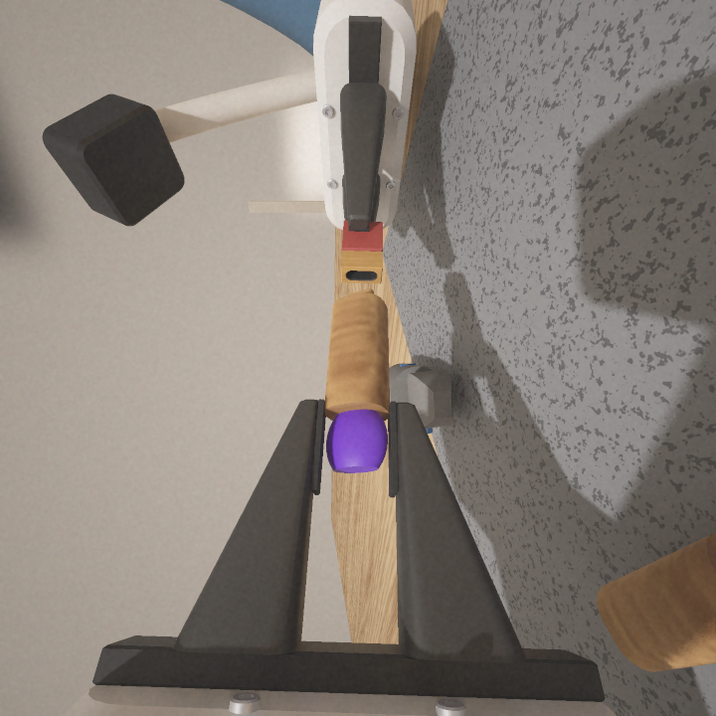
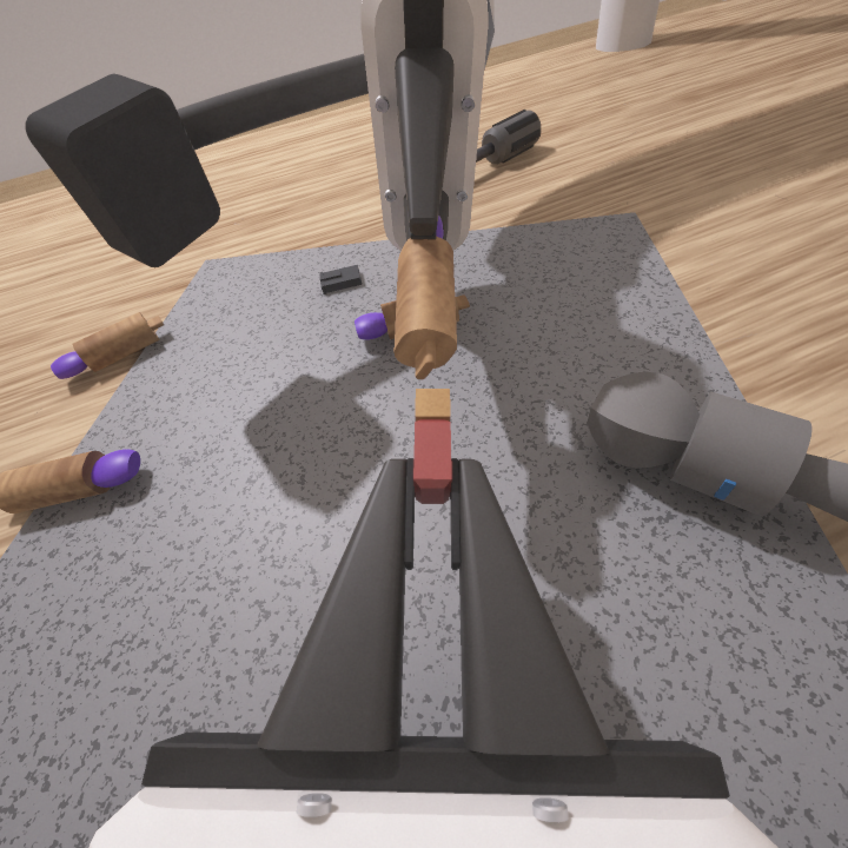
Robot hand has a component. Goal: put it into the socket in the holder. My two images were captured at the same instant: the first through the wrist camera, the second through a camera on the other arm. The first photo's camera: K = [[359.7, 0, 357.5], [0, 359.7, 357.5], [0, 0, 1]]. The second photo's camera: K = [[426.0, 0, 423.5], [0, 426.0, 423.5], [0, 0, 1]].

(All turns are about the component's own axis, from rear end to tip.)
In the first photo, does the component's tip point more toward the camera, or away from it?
away
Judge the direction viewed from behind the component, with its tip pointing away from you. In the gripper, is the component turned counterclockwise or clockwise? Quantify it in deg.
counterclockwise, 25°
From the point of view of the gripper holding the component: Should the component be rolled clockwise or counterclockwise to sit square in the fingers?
clockwise
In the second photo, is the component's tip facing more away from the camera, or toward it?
toward
